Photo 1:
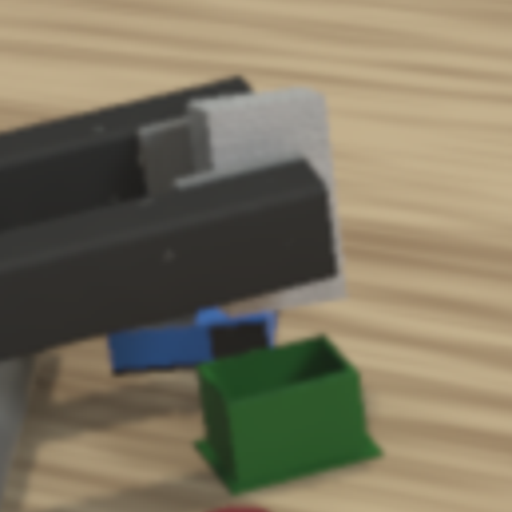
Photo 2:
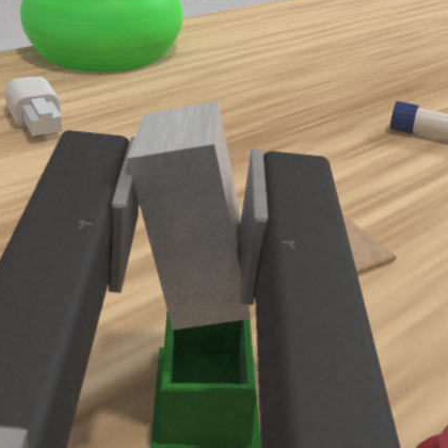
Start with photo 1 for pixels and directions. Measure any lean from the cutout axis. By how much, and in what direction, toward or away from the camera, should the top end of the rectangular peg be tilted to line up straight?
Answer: 14° toward the camera
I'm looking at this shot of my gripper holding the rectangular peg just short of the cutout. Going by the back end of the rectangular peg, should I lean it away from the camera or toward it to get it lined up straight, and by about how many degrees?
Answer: Toward the camera, 14°
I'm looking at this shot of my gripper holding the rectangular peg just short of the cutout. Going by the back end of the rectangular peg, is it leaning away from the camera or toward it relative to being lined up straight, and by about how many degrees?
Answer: Away from the camera, 14°
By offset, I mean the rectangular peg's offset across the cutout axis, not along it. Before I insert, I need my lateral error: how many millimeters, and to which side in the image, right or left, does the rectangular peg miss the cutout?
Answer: 1.5 mm, right
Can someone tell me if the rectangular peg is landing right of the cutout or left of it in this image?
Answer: It's landing right of it.
